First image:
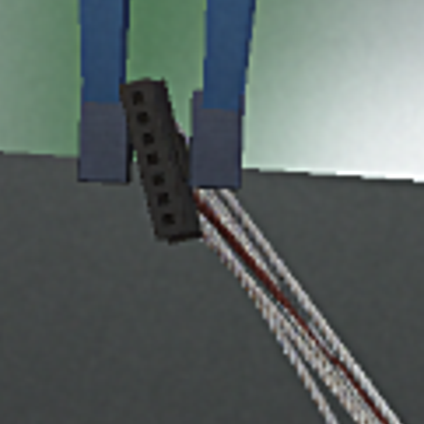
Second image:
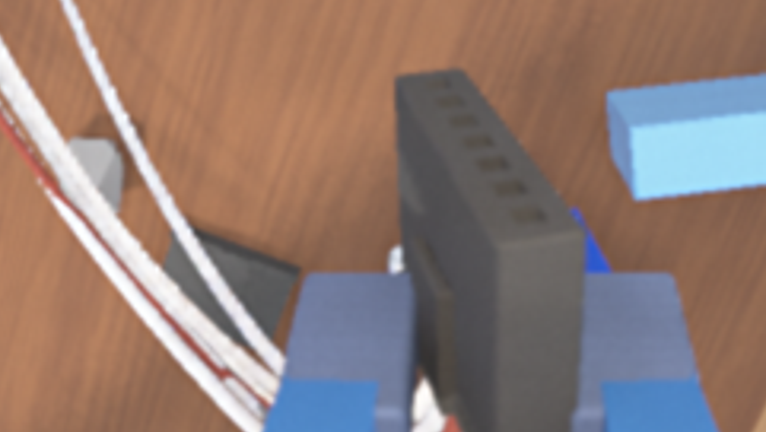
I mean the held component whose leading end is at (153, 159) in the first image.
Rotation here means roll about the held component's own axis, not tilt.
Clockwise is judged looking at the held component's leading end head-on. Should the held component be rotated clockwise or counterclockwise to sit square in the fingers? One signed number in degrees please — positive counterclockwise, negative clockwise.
-17

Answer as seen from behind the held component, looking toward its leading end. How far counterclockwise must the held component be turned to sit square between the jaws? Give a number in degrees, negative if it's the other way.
17

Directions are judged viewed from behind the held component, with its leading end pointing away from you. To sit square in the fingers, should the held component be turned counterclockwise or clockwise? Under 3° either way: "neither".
counterclockwise

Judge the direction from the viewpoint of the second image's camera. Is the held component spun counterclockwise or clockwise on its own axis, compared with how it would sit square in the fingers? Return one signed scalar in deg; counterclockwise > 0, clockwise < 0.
17
